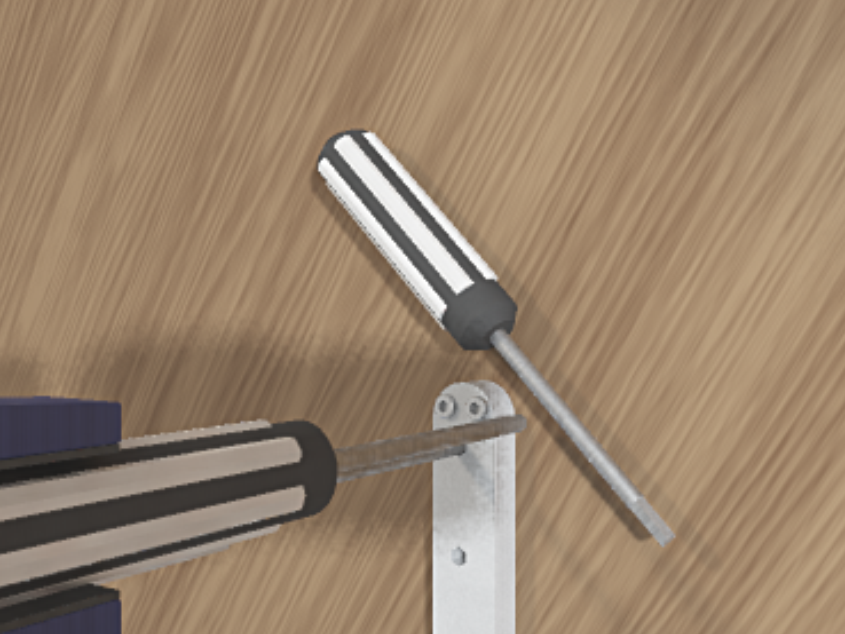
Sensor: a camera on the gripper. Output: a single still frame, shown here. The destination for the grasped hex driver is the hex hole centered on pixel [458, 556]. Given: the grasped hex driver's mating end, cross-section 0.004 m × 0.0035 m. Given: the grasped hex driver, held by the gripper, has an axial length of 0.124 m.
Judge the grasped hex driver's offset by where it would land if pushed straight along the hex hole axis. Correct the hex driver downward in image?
Yes
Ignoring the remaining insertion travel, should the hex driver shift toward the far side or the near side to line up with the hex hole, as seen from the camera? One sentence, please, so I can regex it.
It should shift toward the far side.
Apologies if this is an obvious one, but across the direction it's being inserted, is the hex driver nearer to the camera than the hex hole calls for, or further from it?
nearer
